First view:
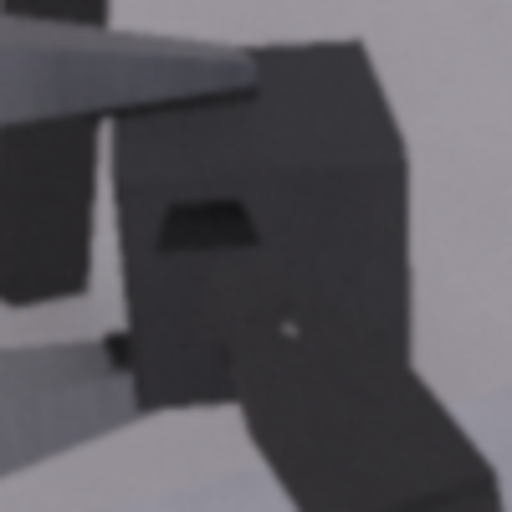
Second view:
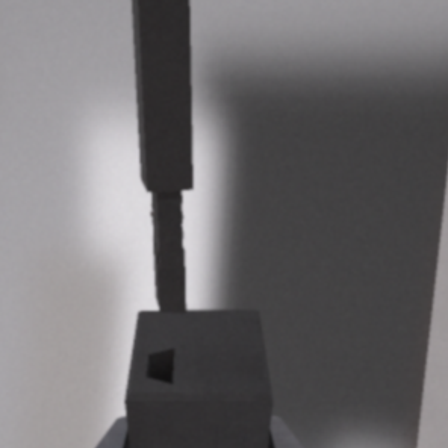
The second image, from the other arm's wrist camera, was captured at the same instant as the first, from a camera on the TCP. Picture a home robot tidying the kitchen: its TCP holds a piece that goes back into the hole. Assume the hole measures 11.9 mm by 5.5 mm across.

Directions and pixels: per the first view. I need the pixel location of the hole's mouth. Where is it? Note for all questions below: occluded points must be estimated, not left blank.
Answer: (206, 225)
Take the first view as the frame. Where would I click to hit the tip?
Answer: (246, 288)
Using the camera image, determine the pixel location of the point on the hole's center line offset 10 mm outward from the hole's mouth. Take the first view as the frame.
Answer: (210, 261)
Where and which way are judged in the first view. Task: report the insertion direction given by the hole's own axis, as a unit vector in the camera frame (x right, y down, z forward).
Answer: [-0.14, -0.50, 0.86]
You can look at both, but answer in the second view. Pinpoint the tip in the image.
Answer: (169, 304)
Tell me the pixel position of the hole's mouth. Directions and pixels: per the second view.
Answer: (160, 365)
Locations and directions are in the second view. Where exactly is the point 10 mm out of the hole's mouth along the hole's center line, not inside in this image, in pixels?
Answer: (158, 324)
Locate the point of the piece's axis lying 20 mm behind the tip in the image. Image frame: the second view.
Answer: (166, 197)
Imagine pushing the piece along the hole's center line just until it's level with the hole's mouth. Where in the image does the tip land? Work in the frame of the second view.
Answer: (172, 355)
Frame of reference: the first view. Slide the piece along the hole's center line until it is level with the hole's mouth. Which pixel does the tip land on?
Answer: (239, 243)
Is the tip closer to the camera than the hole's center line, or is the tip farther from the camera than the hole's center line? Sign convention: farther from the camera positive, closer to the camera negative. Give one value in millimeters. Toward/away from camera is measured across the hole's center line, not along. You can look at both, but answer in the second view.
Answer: 3.1
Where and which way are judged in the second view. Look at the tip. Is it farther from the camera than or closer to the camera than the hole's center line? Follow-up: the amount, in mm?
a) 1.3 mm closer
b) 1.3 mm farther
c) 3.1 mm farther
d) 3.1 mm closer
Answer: c
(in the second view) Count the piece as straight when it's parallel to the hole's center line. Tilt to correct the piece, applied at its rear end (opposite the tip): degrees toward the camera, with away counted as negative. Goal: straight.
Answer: 12°
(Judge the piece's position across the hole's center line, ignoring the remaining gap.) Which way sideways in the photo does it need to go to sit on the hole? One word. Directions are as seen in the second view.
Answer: left
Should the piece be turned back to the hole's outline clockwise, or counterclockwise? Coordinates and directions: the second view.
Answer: clockwise
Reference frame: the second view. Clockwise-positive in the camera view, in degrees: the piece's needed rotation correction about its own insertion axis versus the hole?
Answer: 10°
